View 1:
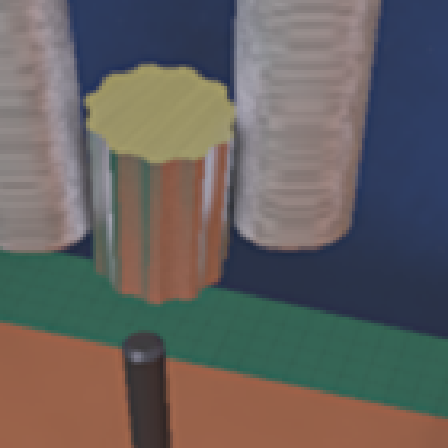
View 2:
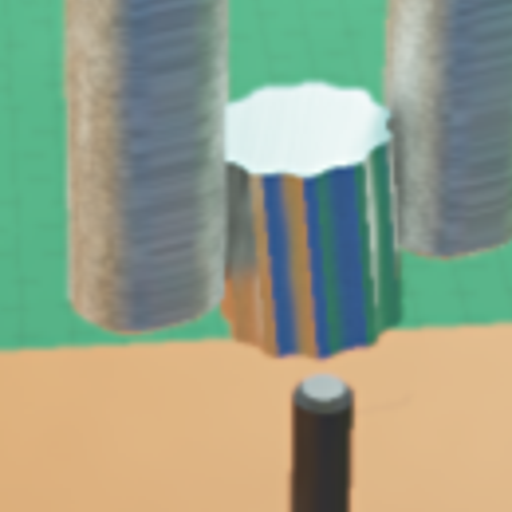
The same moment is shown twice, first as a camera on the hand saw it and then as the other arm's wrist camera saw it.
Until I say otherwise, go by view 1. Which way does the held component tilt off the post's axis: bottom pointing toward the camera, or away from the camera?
Away
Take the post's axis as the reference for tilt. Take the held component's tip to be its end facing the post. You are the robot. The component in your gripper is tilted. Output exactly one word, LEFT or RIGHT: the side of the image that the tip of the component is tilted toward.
LEFT
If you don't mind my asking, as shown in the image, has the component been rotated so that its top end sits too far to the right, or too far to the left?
Its top end sits 3.4° too far to the right.
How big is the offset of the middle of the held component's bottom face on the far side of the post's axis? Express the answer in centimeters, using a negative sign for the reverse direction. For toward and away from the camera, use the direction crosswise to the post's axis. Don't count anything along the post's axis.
+0.24
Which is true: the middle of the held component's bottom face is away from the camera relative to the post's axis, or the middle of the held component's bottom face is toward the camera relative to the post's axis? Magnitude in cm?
Away, 0.24 cm
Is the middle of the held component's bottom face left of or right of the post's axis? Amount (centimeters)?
Right, 0.26 cm
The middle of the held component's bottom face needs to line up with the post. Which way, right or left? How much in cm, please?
Left, 0.26 cm
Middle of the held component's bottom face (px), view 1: [159, 254]
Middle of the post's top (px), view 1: [142, 341]
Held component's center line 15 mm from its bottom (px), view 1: [161, 129]
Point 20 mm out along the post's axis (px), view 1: [129, 185]
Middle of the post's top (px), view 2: [323, 386]
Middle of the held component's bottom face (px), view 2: [313, 310]
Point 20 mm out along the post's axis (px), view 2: [328, 182]
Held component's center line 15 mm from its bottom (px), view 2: [300, 148]
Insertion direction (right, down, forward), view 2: [0.03, 0.87, 0.49]
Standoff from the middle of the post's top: 0.99 cm
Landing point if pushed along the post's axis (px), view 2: [311, 410]
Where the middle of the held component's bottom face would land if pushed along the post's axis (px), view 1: [163, 325]
